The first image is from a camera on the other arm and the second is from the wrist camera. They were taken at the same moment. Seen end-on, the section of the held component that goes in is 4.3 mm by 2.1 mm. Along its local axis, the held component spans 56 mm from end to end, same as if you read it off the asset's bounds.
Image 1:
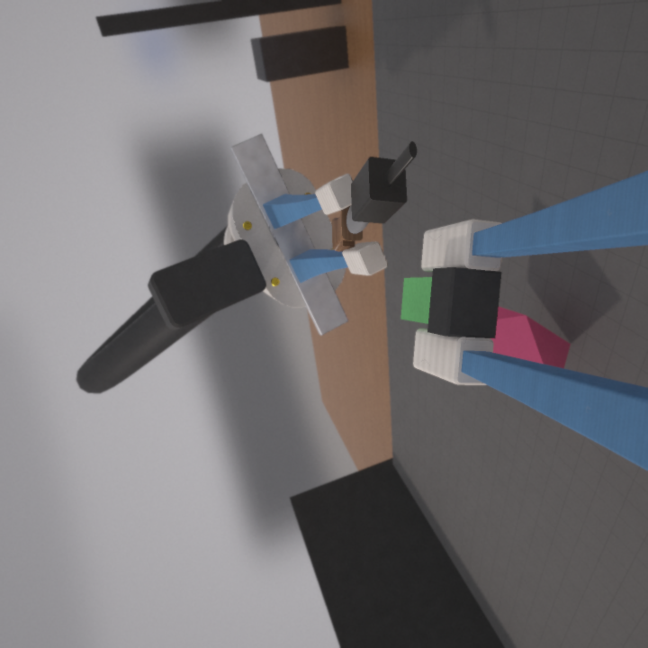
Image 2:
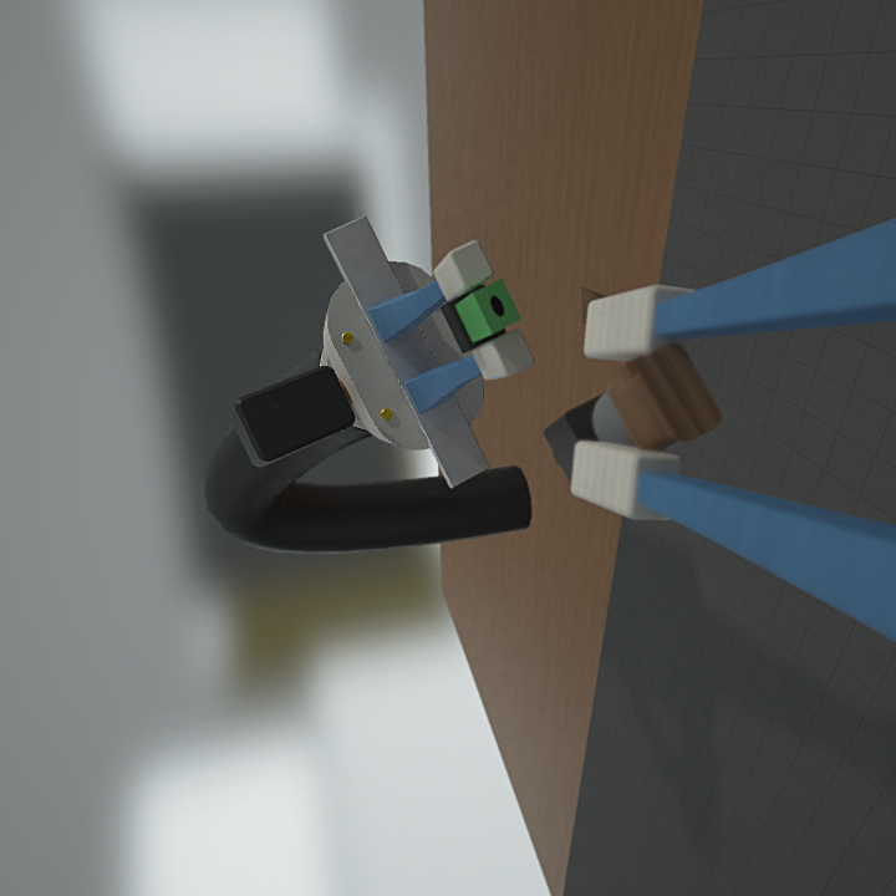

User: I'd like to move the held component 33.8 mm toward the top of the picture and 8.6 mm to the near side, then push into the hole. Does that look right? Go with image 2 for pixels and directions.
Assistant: No. Swing the held component's back end 14° toward the bottom of the picture and 5° to the far side, pivoting on its leading end. Then make that move, and slide it straight in.
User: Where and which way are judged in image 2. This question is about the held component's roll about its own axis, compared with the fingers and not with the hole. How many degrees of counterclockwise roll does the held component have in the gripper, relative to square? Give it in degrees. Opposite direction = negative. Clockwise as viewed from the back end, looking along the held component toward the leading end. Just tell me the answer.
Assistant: 30
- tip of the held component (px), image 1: [413, 149]
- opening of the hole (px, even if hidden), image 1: [416, 299]
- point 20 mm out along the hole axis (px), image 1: [384, 297]
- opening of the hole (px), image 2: [497, 306]
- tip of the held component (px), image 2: [559, 458]
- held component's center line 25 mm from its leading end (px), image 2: [598, 436]
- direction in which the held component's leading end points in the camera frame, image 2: [-0.10, 0.17, 0.98]
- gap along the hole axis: 2.6 mm
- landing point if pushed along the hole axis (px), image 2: [554, 457]
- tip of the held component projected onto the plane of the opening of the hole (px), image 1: [418, 146]
